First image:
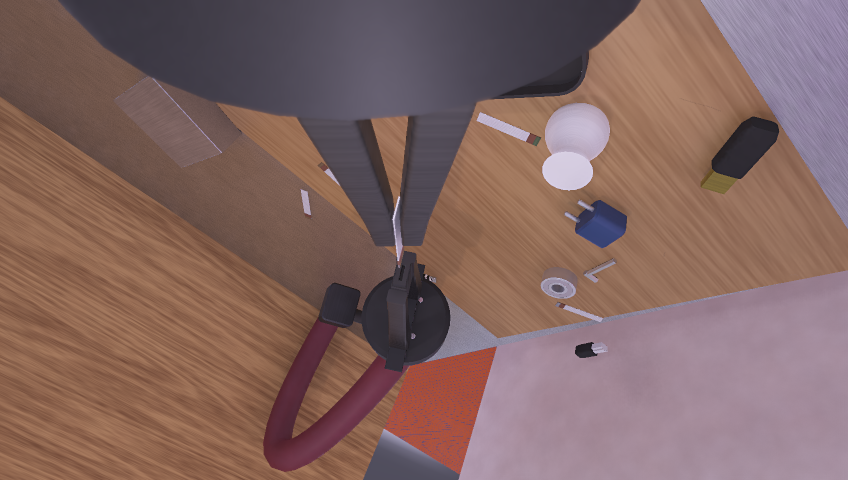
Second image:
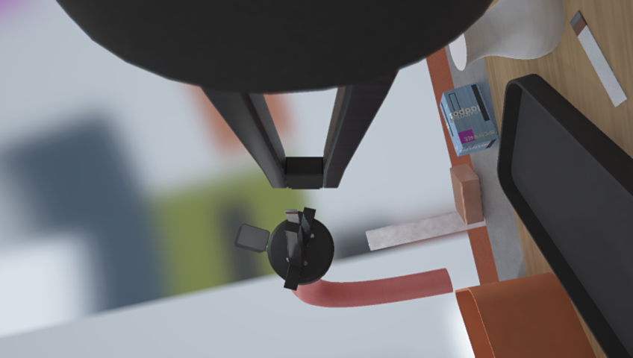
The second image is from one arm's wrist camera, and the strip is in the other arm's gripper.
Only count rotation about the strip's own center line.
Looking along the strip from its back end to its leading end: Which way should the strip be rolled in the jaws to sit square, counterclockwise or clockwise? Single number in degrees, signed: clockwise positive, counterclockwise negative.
-13
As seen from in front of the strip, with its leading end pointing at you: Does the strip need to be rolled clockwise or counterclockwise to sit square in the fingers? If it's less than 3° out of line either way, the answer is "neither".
Clockwise
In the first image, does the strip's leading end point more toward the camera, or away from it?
Away
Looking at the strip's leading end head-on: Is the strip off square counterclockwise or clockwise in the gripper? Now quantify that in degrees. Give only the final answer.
Counterclockwise, 13°
